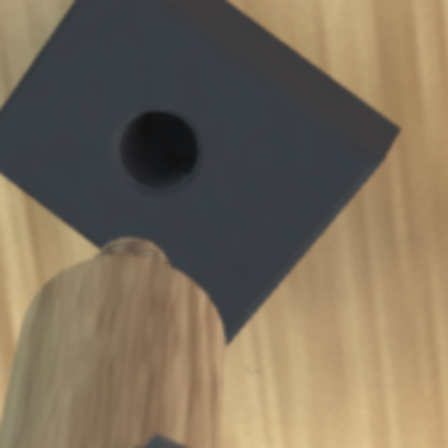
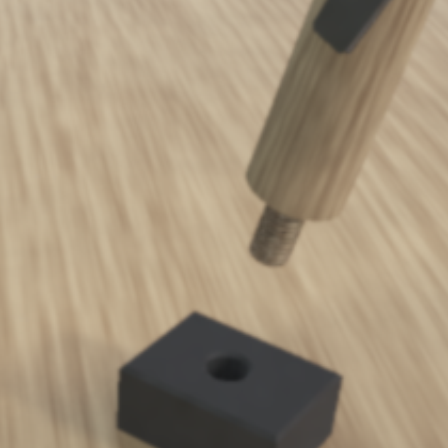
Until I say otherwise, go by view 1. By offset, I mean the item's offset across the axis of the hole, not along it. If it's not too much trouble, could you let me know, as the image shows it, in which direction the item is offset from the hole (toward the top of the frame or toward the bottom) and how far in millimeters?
Toward the bottom of the frame, 5.7 mm

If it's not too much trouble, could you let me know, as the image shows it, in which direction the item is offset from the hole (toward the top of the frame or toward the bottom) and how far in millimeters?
Toward the bottom of the frame, 5.7 mm

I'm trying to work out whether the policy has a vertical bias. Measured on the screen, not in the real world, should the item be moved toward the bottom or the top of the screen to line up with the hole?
Top

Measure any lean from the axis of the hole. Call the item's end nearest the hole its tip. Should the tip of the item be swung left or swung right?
It should be swung right.

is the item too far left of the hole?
no

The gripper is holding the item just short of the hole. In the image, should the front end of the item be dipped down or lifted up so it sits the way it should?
down

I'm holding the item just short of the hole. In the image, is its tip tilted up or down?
Up

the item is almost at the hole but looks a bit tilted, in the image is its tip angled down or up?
its tip is angled up.
